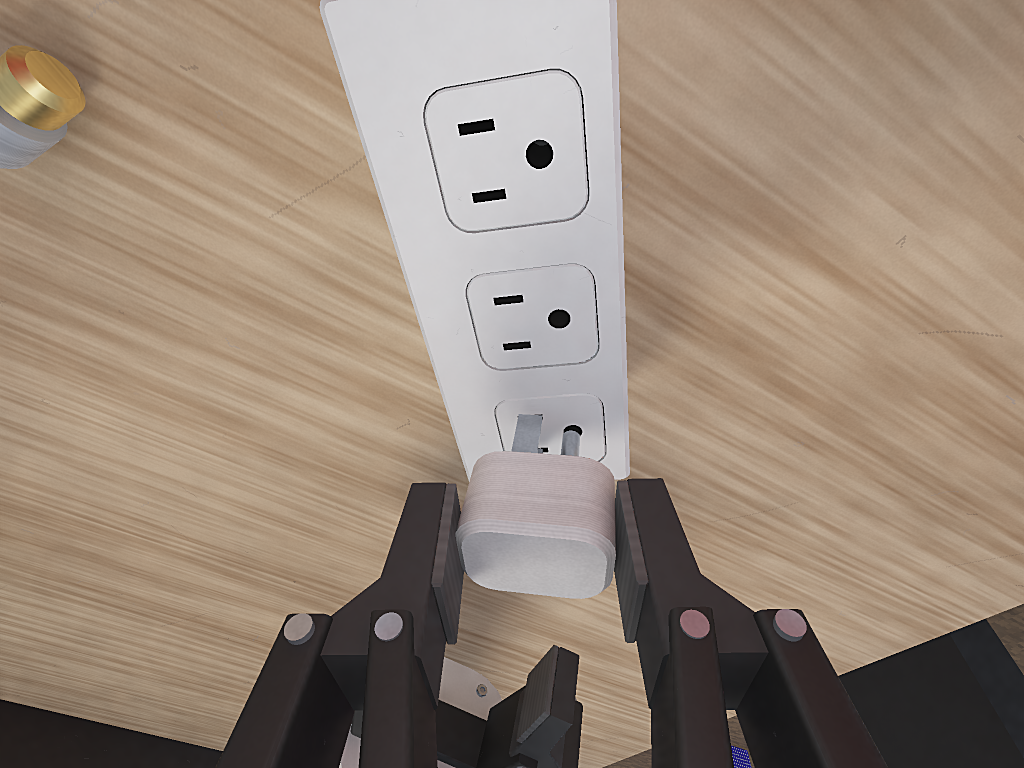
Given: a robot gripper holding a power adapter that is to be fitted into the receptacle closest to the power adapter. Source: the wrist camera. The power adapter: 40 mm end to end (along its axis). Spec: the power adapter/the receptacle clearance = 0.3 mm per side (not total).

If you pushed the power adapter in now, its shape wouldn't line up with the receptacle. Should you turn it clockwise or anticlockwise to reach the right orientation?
Turn it anticlockwise.
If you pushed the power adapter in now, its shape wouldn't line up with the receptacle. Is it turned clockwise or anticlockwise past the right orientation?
It's turned clockwise past it.
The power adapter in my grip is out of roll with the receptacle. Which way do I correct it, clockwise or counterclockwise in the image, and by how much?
Counterclockwise, by 6°.
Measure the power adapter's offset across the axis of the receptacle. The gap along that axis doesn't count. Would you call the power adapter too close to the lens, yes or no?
Yes
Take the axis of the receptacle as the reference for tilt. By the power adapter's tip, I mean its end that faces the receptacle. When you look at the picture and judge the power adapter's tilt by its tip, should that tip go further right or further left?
The tip should go further left.
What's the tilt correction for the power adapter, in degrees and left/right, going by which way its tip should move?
4° left
